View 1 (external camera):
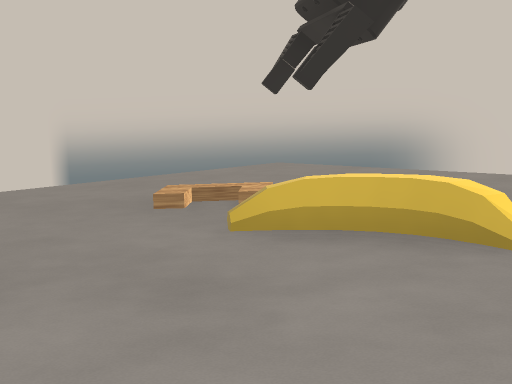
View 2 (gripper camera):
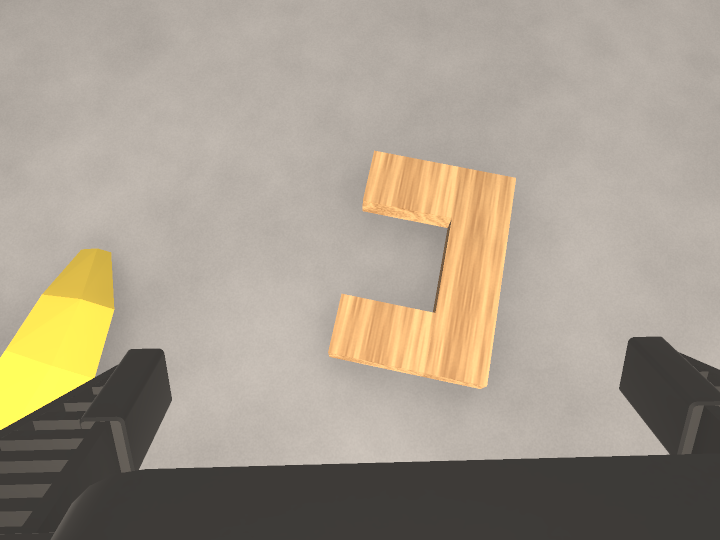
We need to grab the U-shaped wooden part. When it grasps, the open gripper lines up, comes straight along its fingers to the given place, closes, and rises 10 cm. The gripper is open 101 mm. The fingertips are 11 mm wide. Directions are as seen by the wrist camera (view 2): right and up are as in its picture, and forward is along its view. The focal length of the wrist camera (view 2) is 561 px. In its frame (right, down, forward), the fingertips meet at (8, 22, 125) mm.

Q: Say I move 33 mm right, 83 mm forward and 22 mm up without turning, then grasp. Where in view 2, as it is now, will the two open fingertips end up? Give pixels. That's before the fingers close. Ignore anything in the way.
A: (333, 274) and (605, 268)

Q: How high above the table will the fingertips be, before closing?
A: 10 mm

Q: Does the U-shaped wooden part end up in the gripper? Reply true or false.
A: true
